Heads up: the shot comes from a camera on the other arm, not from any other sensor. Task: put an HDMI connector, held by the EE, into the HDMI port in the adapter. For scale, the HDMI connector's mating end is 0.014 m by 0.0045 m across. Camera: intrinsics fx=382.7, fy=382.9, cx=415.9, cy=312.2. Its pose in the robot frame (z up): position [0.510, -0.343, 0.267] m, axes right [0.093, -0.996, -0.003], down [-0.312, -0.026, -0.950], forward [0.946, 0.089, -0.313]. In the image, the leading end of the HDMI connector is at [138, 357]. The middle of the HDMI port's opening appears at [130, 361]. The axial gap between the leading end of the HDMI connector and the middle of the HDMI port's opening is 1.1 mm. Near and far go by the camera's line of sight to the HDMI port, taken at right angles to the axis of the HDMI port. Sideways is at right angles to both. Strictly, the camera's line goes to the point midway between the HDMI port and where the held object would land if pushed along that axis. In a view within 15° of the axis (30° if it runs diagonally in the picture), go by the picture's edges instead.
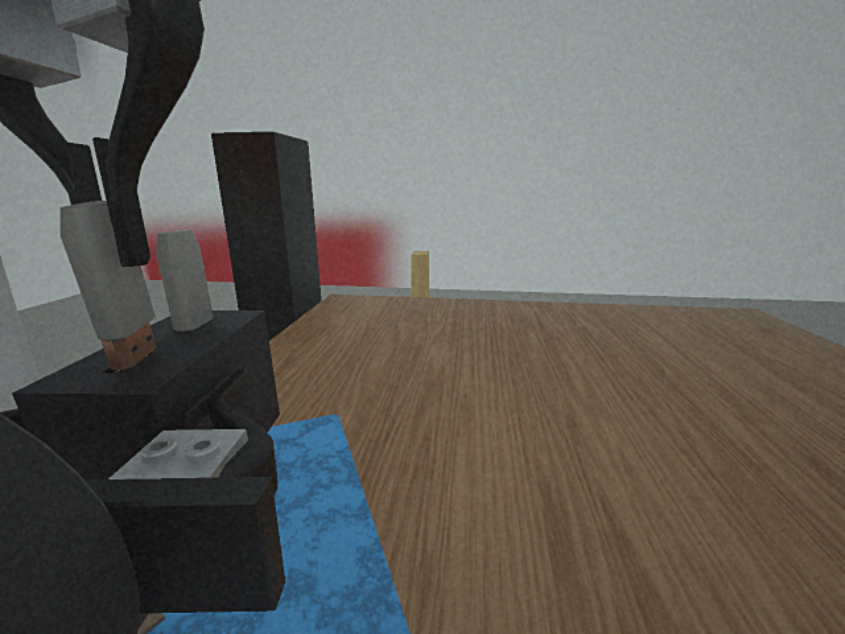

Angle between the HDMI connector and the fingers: 11°
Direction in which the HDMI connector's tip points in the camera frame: [-0.01, 0.91, 0.40]
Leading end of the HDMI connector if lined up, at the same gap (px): [129, 357]
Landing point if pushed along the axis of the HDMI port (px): [139, 360]

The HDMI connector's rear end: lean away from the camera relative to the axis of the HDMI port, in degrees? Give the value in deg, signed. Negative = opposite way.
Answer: -5

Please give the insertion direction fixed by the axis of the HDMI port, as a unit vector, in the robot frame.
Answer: [0.00, -0.02, -1.00]

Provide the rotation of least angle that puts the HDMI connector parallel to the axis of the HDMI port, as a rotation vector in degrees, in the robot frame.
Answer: [-2, 5, 0]

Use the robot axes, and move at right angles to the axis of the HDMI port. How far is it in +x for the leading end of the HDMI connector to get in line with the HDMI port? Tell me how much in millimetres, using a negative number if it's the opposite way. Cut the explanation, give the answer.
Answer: 0

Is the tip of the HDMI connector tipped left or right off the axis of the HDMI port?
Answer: Right

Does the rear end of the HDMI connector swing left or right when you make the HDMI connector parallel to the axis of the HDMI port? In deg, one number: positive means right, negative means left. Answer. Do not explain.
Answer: +2
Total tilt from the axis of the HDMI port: 6°
